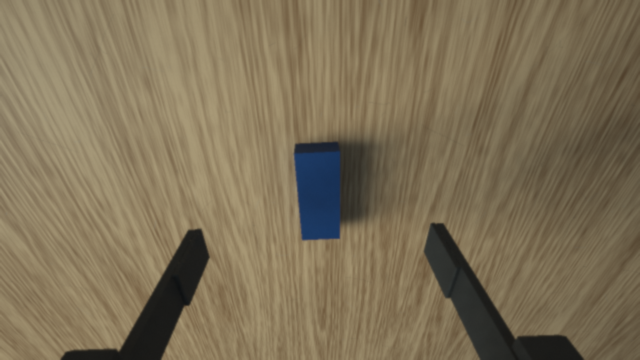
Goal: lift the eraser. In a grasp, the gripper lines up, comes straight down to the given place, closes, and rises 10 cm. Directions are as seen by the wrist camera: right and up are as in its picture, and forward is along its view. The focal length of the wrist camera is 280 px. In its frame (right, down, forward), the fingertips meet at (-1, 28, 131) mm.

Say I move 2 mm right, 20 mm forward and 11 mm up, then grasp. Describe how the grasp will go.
The fingers miss it, and close on air.

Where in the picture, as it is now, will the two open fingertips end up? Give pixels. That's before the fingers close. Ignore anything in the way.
(224, 214) and (416, 210)

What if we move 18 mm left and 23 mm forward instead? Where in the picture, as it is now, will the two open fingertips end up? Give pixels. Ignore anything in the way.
(190, 233) and (377, 228)

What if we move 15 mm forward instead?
(217, 236) and (415, 231)
